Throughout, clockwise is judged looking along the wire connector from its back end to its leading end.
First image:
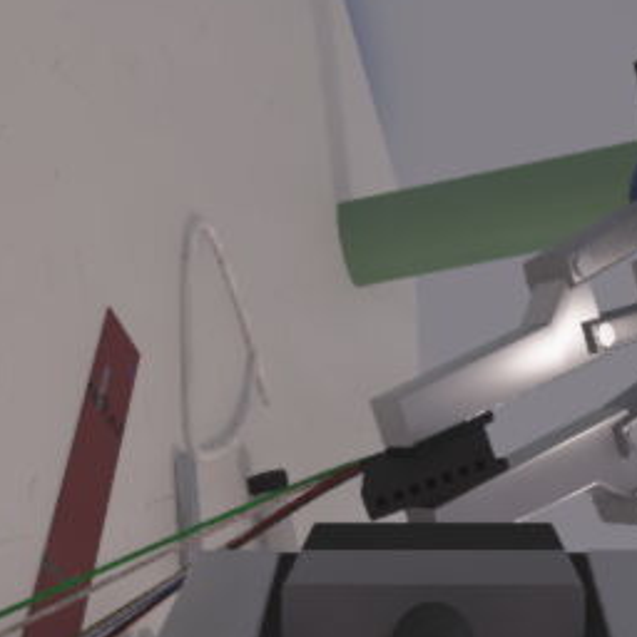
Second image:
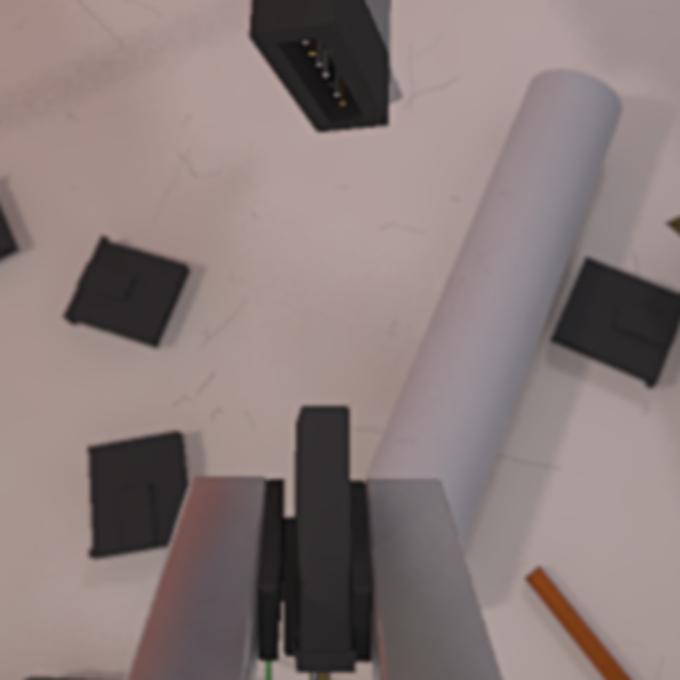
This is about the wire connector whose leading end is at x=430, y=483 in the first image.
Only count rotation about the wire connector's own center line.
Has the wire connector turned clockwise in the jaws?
yes
